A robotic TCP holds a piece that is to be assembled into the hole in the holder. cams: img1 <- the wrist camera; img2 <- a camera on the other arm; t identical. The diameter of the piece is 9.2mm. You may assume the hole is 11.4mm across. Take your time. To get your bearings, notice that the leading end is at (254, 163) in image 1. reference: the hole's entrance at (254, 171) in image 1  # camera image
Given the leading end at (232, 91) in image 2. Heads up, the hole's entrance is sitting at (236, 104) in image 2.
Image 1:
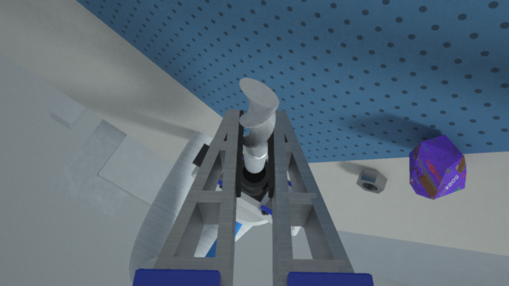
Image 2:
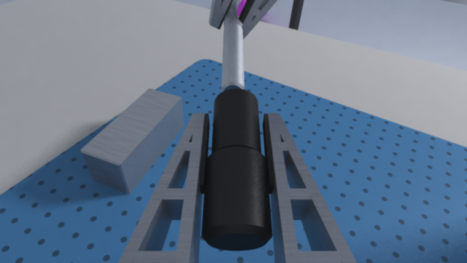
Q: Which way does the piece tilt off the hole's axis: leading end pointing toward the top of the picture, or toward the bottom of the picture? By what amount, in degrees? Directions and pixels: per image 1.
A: 0 degrees
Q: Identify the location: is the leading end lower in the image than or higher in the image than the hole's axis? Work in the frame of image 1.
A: higher
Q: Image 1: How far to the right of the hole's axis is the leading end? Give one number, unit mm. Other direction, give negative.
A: 0.0
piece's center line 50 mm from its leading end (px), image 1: (256, 140)
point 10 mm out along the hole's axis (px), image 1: (254, 168)
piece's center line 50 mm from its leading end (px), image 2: (233, 20)
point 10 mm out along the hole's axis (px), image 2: (235, 85)
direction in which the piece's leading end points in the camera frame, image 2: [0.00, 0.80, -0.60]
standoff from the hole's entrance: 8.7 mm
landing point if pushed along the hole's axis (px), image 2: (232, 108)
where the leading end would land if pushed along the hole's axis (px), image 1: (254, 166)
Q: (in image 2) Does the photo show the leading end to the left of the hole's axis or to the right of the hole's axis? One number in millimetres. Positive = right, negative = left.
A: -1.2
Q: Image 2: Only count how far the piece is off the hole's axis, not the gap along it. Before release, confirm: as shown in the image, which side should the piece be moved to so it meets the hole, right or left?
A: Right
